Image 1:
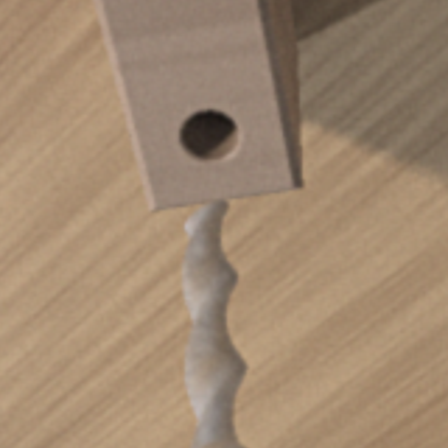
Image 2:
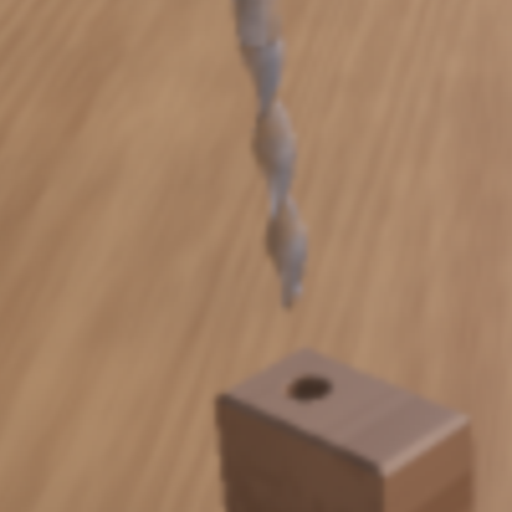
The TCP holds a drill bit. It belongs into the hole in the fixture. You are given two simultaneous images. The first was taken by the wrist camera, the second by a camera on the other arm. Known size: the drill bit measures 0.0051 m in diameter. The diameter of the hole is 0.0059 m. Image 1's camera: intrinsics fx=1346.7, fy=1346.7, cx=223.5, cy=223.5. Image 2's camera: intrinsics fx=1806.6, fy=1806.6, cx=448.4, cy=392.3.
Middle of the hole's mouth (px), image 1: [210, 136]
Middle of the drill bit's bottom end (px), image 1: [207, 216]
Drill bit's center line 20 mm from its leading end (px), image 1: [214, 344]
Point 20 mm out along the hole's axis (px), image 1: [202, 246]
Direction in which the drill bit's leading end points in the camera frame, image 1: [-0.04, -0.54, 0.84]
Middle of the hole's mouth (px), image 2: [306, 387]
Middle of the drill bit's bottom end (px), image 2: [292, 298]
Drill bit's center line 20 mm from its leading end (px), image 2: [274, 153]
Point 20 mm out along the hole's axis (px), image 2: [297, 246]
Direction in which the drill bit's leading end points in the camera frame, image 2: [0.06, 0.82, 0.57]
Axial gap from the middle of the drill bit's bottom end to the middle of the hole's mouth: 12.1 mm
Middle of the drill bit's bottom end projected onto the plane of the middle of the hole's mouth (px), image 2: [297, 382]
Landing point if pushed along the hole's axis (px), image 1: [211, 152]

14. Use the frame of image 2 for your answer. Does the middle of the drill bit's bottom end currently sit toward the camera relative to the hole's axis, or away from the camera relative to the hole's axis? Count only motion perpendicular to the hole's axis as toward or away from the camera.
Away

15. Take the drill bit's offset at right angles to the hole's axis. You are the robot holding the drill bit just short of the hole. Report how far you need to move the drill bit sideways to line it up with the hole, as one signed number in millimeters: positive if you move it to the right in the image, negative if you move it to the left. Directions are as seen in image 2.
+1.1 mm

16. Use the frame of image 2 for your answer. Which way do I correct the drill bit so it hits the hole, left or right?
right

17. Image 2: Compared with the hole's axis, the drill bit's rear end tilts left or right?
Left

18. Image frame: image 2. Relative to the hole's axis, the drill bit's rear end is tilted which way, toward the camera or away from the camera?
Toward
